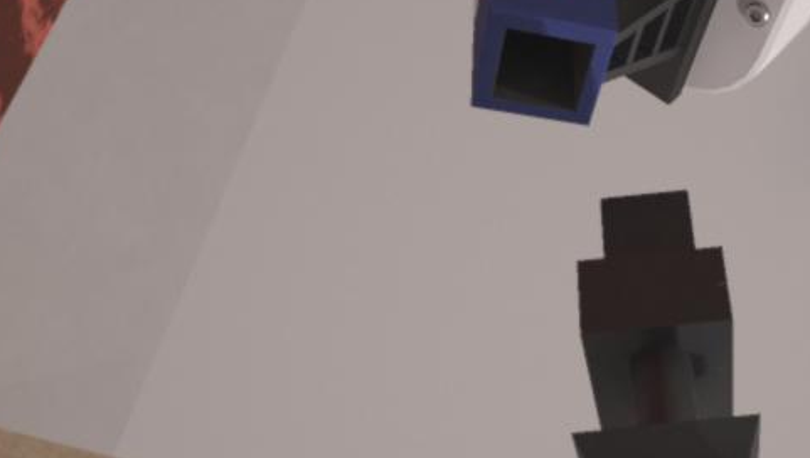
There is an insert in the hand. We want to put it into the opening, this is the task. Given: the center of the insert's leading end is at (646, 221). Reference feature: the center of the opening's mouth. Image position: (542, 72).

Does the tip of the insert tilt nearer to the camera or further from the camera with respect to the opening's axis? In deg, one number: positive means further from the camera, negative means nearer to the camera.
0
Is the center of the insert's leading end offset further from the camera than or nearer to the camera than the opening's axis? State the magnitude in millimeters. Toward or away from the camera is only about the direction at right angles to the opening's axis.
further, 9 mm
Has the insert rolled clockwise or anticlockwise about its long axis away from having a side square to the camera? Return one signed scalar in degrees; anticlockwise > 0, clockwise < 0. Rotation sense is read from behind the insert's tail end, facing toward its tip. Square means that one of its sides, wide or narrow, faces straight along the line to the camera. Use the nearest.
0
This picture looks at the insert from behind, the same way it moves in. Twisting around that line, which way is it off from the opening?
Counterclockwise.
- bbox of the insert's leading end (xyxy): [602, 189, 688, 251]
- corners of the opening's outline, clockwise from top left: (506, 28), (595, 45), (575, 111), (492, 97)
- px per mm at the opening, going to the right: 7.2
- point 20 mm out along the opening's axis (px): (545, 175)
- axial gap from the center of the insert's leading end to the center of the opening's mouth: 21 mm
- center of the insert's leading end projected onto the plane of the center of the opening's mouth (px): (636, 116)
